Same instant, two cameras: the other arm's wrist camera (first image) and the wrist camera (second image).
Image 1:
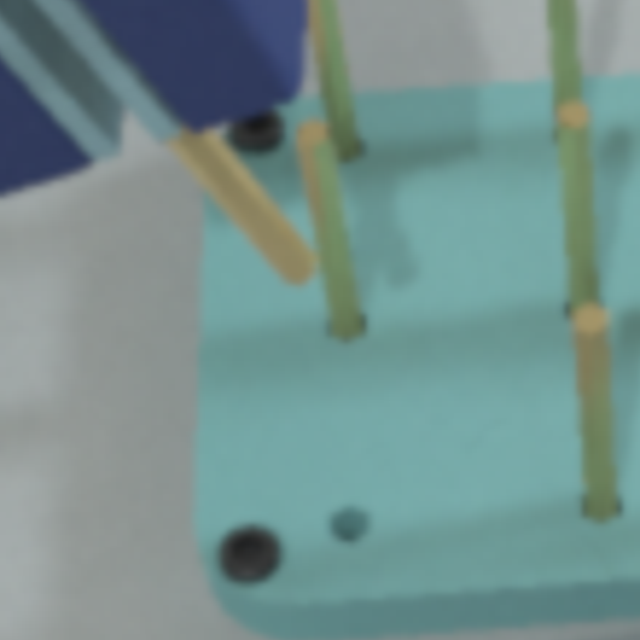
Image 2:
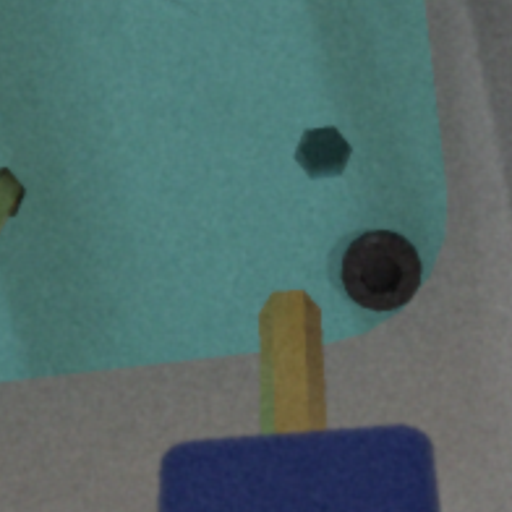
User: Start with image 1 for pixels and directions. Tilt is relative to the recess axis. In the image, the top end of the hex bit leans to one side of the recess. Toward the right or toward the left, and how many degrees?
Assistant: Toward the left, 21°

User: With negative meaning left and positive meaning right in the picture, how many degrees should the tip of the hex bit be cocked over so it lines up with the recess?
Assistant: -21°

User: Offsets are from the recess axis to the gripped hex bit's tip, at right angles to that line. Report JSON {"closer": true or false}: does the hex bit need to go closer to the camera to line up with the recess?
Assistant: {"closer": true}
